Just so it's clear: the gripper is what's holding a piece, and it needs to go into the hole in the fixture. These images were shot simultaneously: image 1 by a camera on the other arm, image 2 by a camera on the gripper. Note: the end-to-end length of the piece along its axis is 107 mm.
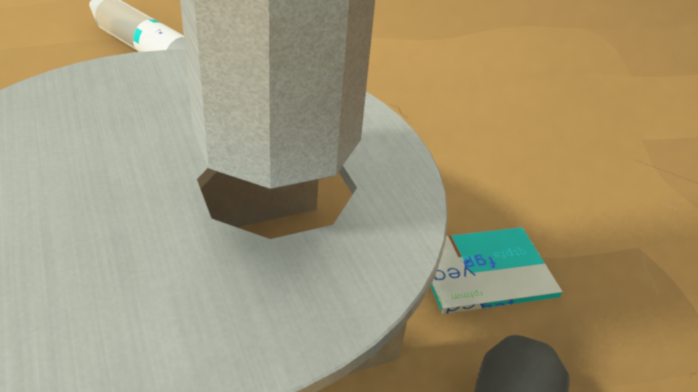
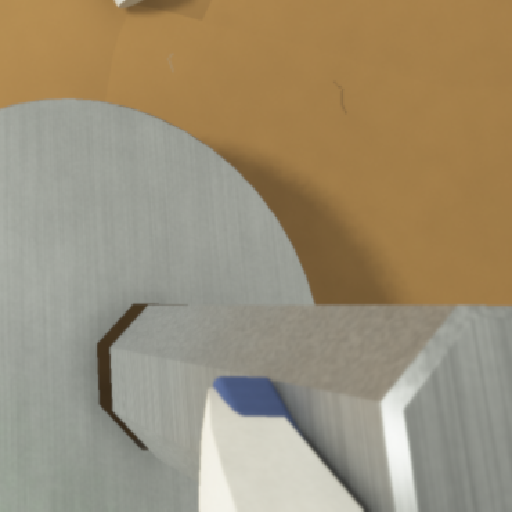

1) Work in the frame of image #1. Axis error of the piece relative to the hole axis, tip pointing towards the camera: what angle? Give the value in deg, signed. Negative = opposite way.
0
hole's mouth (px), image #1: [277, 183]
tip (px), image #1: [277, 140]
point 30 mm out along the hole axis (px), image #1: [277, 45]
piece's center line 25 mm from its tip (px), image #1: [277, 14]
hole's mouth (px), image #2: [165, 375]
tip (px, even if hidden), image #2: [180, 379]
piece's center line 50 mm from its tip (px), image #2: [283, 407]
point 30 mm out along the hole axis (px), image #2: [213, 388]
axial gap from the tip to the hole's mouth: 10.5 mm
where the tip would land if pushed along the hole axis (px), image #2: [165, 375]
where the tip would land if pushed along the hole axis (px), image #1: [277, 183]
